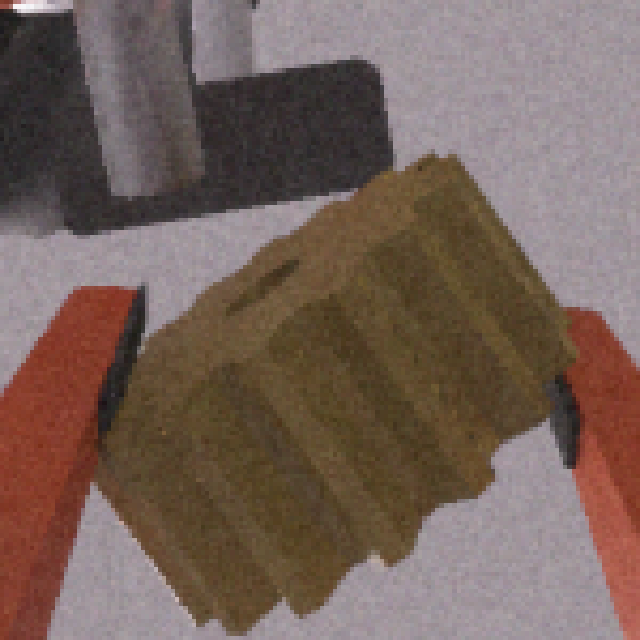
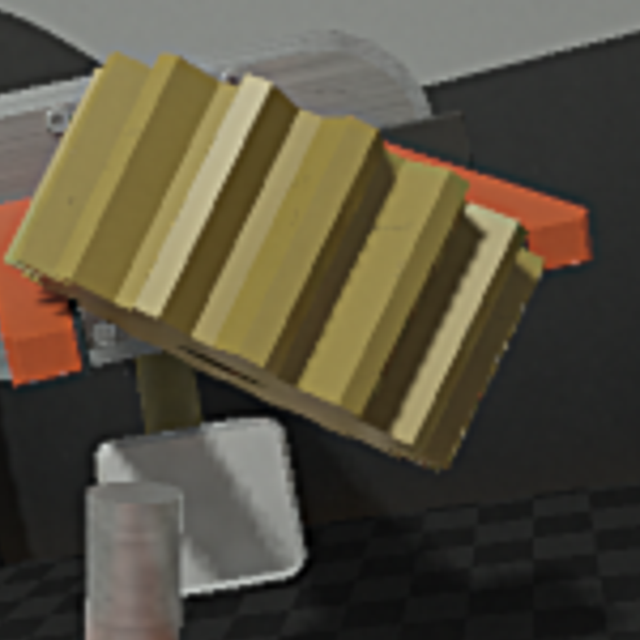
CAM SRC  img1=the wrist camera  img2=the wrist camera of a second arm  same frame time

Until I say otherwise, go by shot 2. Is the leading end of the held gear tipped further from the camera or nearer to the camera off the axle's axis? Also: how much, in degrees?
nearer, 10.3°
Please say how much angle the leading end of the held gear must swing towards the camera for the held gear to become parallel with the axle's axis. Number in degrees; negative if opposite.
-10.3
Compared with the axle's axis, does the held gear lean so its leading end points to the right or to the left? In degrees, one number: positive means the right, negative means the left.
-24.4
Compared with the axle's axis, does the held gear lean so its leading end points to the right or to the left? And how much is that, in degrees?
left, 24.4°
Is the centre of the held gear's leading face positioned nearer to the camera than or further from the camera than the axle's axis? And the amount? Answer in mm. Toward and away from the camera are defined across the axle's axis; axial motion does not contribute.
further, 1.9 mm
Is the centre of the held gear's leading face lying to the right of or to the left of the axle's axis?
right
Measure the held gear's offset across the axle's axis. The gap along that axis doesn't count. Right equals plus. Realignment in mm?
-8.2 mm
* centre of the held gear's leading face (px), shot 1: (262, 287)
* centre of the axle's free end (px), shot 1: (158, 180)
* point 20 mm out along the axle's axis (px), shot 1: (195, 364)
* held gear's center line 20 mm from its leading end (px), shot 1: (375, 446)
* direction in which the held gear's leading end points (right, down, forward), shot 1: [-0.57, -0.82, -0.04]
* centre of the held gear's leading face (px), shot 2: (221, 366)
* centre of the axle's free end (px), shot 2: (135, 492)
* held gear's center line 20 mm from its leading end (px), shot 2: (308, 184)
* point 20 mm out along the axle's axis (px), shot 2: (138, 290)
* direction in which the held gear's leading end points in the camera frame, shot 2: [-0.43, 0.90, -0.01]
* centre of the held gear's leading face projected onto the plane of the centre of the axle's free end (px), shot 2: (217, 489)
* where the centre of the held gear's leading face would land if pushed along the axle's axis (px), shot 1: (240, 170)
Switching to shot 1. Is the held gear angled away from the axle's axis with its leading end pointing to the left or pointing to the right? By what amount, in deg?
left, 23.9°
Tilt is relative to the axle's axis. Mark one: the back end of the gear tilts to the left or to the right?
right
